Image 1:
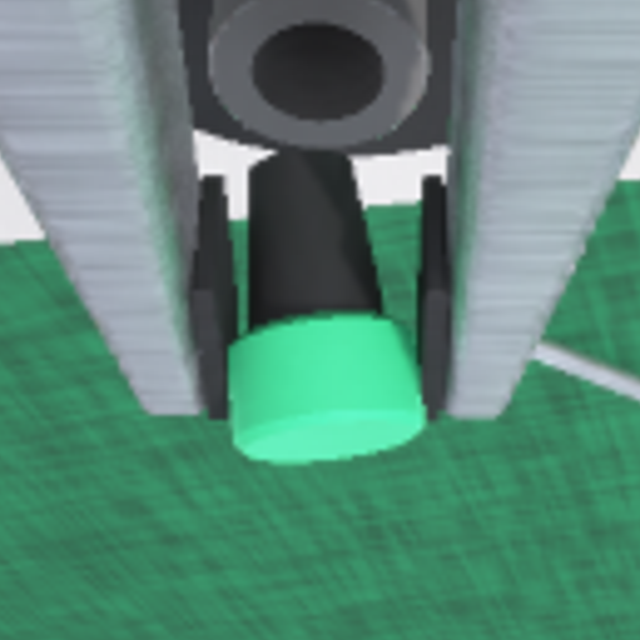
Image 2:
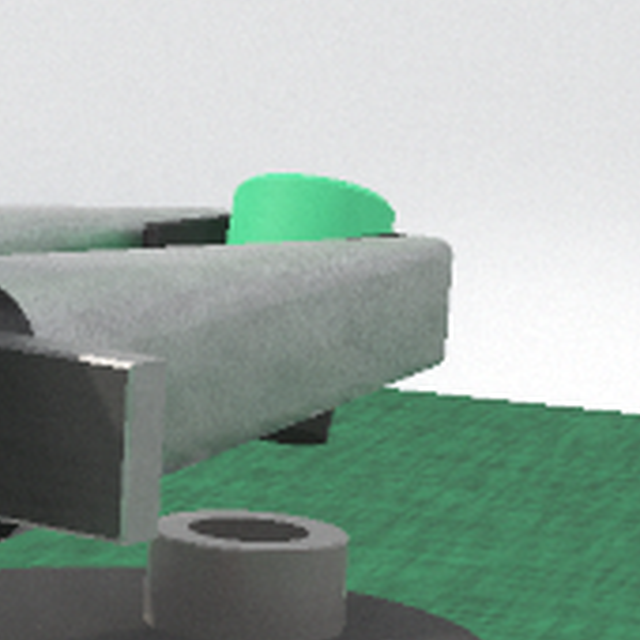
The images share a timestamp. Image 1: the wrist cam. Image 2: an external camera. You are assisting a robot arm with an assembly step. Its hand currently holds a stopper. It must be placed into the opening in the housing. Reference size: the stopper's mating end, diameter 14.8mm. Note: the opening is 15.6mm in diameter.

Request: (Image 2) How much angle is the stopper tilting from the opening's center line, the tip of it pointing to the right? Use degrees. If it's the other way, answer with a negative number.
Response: -5
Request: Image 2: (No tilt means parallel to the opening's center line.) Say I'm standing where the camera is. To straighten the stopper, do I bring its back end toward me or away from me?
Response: Toward
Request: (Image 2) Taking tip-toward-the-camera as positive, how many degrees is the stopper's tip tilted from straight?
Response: 21 degrees
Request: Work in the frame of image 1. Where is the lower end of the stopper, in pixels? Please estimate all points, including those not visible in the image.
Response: (300, 170)
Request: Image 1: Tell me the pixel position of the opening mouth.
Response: (318, 73)
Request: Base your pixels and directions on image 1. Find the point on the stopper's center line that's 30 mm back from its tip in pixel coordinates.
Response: (329, 429)
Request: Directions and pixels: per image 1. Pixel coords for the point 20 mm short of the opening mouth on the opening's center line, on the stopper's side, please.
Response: (313, 204)
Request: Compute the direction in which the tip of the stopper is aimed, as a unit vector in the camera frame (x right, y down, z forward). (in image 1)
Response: [-0.12, -0.95, 0.27]
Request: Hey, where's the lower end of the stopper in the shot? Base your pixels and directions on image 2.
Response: (279, 434)
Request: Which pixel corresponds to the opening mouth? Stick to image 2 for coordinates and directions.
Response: (248, 529)
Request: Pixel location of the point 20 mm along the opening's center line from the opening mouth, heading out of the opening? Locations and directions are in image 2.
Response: (258, 373)
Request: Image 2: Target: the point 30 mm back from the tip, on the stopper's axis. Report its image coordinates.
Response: (314, 205)
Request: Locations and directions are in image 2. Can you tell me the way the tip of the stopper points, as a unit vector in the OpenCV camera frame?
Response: [-0.15, 0.98, -0.11]
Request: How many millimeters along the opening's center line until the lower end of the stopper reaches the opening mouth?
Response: 12.2 mm
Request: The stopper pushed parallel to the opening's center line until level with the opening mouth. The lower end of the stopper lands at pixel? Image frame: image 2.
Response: (274, 528)
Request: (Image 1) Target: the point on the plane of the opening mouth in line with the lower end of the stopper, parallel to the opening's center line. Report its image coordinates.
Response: (303, 93)
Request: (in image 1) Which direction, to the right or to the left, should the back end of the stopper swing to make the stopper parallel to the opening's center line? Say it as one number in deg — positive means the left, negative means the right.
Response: +8
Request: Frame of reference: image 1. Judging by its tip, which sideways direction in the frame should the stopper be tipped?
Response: Right
